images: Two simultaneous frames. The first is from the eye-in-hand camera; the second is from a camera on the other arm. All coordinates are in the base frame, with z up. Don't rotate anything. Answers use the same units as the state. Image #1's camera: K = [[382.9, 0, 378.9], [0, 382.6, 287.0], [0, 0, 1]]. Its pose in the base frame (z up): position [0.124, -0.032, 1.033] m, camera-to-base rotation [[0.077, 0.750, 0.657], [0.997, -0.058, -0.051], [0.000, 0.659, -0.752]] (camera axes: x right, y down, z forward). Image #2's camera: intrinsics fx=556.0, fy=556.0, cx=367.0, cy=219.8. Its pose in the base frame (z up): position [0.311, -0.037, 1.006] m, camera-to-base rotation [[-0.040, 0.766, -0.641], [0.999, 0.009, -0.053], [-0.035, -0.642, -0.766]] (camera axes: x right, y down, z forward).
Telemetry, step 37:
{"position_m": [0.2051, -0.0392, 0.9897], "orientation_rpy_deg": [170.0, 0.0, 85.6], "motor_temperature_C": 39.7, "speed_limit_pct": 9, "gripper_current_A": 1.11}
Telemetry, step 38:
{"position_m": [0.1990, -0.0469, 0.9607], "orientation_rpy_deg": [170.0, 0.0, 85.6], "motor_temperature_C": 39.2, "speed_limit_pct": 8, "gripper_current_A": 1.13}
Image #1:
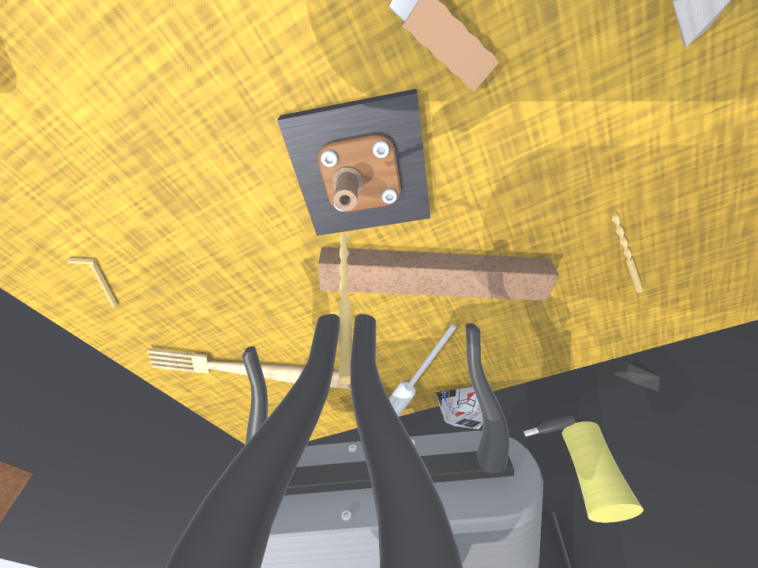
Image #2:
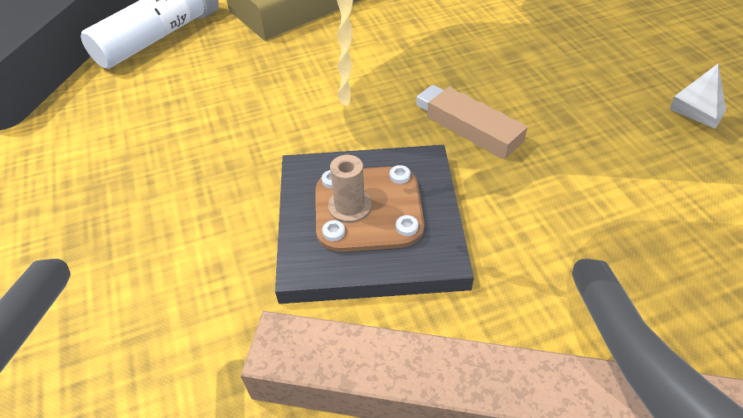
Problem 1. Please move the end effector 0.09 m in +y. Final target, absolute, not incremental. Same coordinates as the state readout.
[0.1990, 0.0431, 0.9607]
